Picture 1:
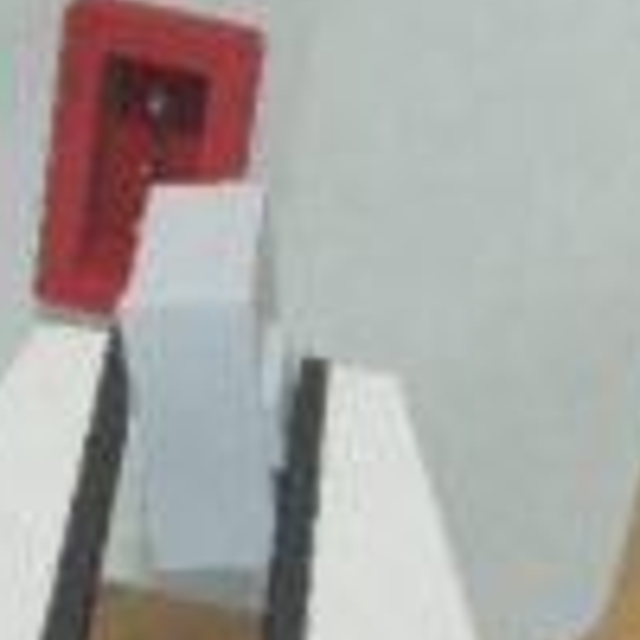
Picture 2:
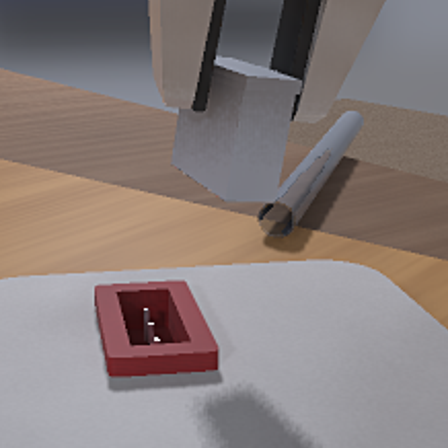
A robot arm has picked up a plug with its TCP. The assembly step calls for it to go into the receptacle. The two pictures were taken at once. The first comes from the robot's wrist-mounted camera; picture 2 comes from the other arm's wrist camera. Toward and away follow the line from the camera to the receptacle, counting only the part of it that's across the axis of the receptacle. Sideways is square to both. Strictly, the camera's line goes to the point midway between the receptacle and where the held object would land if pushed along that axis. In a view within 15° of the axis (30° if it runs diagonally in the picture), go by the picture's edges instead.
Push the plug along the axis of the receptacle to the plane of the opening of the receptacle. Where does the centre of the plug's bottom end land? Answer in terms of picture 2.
(218, 304)

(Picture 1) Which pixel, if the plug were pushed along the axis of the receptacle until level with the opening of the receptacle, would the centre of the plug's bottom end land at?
(279, 182)

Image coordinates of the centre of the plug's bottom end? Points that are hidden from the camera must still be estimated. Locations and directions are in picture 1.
(223, 301)

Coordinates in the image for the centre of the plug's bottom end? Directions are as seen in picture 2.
(219, 183)

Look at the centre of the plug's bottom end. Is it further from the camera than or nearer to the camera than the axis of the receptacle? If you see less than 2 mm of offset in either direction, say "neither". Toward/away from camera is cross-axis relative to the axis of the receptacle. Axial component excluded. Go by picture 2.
Further

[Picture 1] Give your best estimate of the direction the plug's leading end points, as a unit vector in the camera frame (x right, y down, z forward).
[-0.04, -0.51, 0.86]

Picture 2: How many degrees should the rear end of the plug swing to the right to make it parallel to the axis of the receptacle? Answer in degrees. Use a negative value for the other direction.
-8

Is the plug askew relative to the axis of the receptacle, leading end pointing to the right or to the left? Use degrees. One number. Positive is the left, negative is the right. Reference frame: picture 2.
8

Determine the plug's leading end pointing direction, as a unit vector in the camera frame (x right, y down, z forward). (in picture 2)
[-0.13, 0.95, 0.27]

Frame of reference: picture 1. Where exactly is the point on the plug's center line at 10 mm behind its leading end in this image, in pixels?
(212, 372)

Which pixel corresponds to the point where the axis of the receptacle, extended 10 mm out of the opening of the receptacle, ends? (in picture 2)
(150, 257)

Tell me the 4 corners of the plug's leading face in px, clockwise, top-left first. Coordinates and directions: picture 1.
(152, 185), (265, 180), (291, 411), (184, 416)

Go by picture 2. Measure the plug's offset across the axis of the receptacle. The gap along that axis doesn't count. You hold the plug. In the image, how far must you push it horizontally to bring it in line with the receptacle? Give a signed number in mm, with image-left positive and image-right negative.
+11.0 mm

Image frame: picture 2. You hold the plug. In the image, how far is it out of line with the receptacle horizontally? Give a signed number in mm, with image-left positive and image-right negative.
-11.0 mm

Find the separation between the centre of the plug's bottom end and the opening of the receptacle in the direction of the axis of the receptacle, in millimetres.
21.0

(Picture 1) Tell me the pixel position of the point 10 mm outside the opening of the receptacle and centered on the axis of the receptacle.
(111, 229)

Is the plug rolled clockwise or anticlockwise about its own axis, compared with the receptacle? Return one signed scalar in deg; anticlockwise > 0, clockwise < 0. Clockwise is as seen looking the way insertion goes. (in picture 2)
13

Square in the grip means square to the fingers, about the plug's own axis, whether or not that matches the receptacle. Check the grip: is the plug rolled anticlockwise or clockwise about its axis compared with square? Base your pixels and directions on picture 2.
Anticlockwise

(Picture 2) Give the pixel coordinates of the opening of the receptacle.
(151, 314)

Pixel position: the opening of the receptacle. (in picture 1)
(142, 176)

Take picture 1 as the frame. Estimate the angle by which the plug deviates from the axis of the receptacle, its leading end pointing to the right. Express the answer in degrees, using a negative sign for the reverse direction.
-8

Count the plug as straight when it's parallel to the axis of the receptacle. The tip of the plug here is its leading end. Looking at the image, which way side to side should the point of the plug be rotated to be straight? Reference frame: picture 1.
Right
